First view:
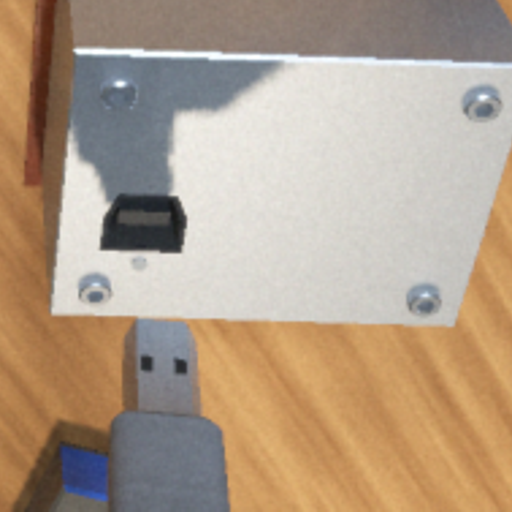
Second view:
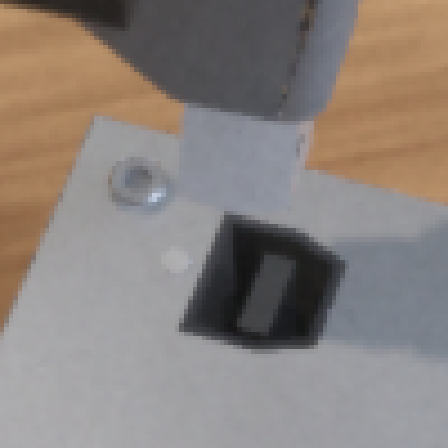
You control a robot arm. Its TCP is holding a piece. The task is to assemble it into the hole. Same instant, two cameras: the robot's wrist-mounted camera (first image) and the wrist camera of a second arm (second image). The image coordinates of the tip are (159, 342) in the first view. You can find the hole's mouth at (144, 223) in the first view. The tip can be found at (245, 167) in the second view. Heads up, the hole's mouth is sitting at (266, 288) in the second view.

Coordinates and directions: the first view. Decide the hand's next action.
Swing the piece's rear end 5.2° to the right and 4.4° further from the camera, pivoting on its tip. Roll it 2.6° clockwise, as seen from its rear end. Move the piece 1.3 mm nearer to the camera. Then slide it straight in.

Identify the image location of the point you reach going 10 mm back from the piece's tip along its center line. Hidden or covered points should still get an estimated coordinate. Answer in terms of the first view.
(163, 428)

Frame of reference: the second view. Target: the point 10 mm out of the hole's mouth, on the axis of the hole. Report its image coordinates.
(264, 211)

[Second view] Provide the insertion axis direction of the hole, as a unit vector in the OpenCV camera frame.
[0.11, 0.44, 0.89]

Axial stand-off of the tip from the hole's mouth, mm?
14.6 mm

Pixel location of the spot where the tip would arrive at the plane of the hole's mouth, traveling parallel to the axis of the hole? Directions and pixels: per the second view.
(249, 283)

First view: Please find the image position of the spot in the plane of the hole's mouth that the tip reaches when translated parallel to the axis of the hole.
(143, 231)

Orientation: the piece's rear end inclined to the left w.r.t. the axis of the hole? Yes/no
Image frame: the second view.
No

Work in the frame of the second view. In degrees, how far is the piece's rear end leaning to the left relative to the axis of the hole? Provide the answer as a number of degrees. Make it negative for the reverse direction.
-5.1
